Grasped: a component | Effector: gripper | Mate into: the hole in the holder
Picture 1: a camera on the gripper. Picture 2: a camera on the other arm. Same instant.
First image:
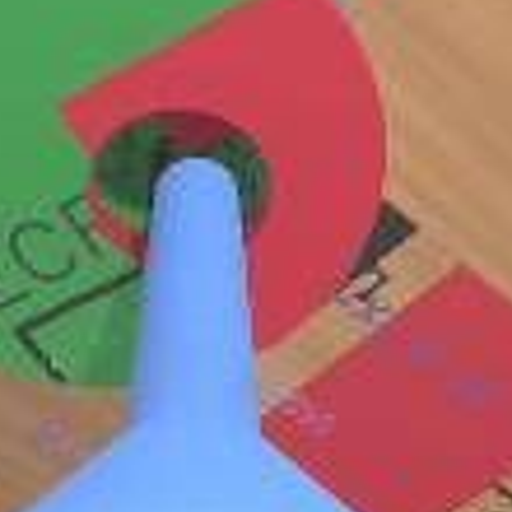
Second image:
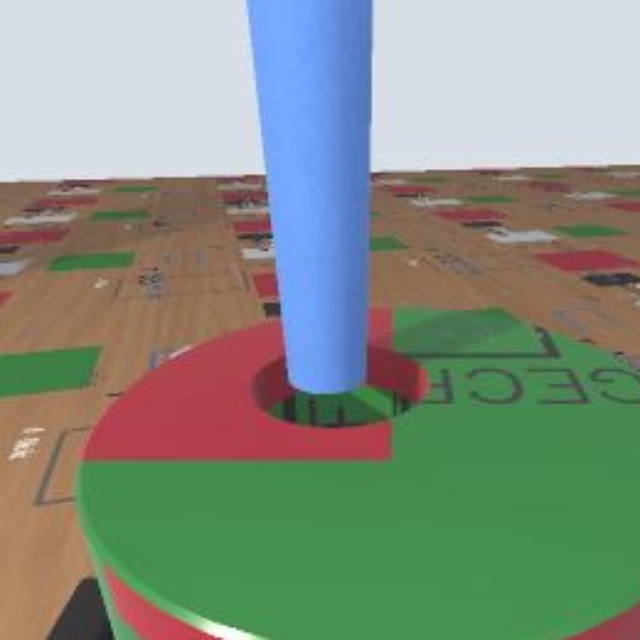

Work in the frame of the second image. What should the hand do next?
It's lined up and straight, so push it straight in.
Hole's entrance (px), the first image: (179, 192)
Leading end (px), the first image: (196, 194)
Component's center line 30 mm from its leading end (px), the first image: (192, 401)
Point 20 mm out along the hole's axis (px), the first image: (175, 317)
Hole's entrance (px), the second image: (340, 381)
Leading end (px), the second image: (327, 375)
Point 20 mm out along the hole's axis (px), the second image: (332, 182)
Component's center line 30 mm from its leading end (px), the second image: (312, 53)
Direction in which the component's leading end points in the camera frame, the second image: [-0.01, 0.90, 0.45]
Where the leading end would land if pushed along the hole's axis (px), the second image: (327, 376)
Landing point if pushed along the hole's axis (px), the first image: (196, 193)
